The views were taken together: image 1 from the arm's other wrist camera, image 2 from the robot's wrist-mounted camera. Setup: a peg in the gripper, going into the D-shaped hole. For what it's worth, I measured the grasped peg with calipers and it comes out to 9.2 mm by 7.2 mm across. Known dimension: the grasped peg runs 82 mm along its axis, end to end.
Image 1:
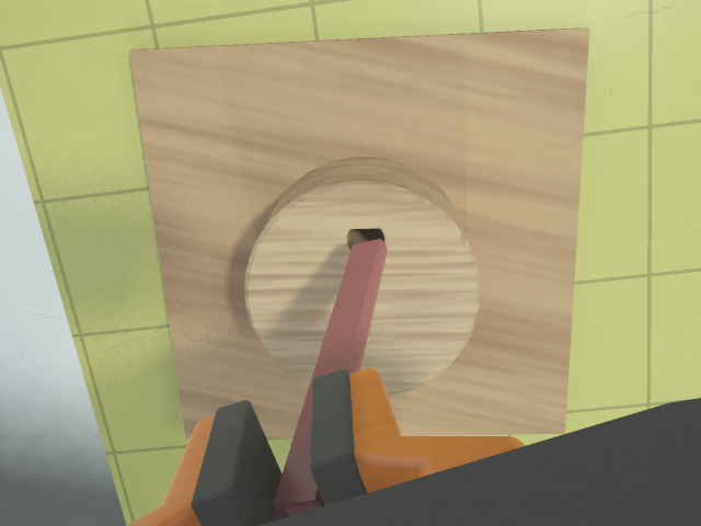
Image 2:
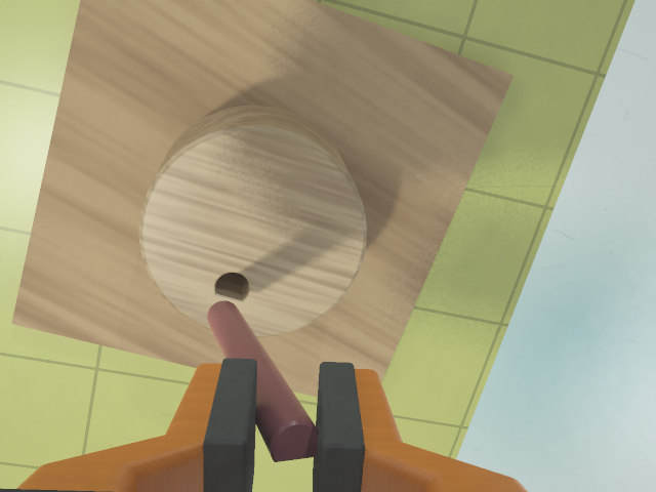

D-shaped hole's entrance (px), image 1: [365, 240]
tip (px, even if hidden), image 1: [370, 249]
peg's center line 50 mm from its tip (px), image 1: [334, 381]
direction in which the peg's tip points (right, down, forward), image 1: [0.17, -0.55, 0.82]
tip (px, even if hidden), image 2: [223, 315]
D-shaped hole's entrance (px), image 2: [232, 288]
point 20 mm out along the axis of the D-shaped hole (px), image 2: [230, 319]
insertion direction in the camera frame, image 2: [-0.10, -0.37, 0.93]
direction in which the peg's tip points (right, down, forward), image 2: [-0.30, -0.18, 0.94]
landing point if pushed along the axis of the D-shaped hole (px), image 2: [225, 293]
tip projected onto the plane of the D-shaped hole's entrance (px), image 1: [371, 232]

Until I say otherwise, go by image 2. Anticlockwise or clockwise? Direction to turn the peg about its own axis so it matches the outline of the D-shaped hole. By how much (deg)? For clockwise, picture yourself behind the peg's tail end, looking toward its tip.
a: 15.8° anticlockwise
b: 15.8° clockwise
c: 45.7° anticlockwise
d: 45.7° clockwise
b

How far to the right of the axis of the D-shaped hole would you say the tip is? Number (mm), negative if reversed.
-2

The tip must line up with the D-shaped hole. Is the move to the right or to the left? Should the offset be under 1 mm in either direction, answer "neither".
right

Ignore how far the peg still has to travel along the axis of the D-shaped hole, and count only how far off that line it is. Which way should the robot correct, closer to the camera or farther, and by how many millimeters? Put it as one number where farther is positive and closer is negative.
-2 mm

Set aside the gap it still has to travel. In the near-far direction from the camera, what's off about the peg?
It's too far from the camera.

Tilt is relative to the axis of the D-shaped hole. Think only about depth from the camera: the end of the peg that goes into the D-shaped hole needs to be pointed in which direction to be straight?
Toward the camera

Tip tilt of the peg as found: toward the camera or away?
As found, the tip is tilted 12.0° away from the camera.

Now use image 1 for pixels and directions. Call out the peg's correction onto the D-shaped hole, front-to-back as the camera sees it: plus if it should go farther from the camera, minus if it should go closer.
+2 mm

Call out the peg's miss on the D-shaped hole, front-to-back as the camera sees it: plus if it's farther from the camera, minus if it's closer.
-2 mm
